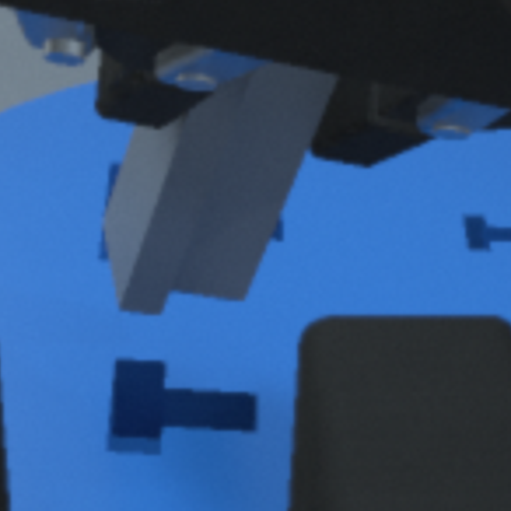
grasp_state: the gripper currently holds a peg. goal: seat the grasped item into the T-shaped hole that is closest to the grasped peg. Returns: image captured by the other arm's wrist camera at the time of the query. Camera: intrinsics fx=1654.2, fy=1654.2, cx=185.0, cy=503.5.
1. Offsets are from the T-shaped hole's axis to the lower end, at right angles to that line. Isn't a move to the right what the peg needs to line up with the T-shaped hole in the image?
Yes
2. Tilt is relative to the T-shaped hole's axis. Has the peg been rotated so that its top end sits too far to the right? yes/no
yes
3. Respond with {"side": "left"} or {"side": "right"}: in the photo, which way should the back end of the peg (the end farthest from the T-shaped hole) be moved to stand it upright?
{"side": "left"}
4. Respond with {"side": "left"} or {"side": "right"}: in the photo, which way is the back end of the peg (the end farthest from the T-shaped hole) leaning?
{"side": "right"}
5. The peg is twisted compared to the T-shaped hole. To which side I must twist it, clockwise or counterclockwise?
Clockwise
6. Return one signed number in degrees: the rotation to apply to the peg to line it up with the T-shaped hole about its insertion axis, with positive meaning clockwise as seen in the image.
11
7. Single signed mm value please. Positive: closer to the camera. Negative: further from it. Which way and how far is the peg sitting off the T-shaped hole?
-12.9
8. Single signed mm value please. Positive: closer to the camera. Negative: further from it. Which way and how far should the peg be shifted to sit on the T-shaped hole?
12.9
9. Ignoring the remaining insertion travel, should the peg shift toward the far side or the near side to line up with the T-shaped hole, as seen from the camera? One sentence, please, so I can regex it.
It should shift toward the near side.
